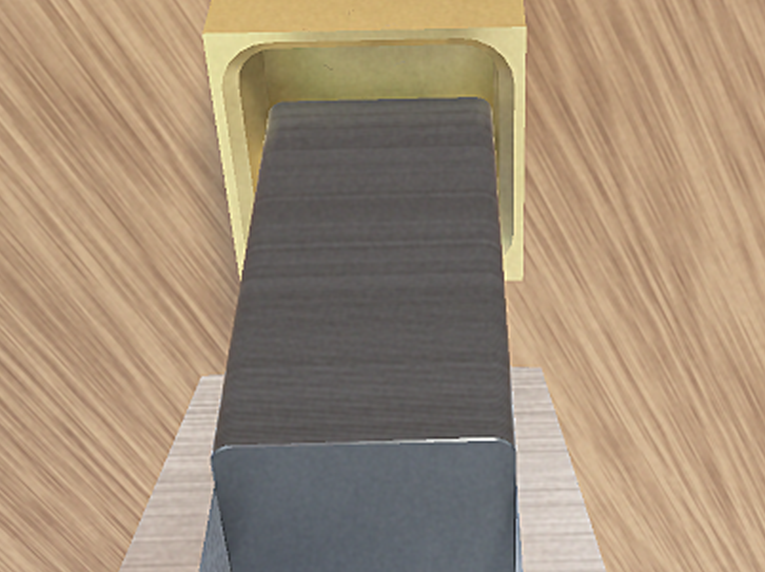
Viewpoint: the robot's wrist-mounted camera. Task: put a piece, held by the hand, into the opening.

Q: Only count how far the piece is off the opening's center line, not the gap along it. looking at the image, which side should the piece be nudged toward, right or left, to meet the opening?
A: left

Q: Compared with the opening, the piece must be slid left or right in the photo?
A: Left
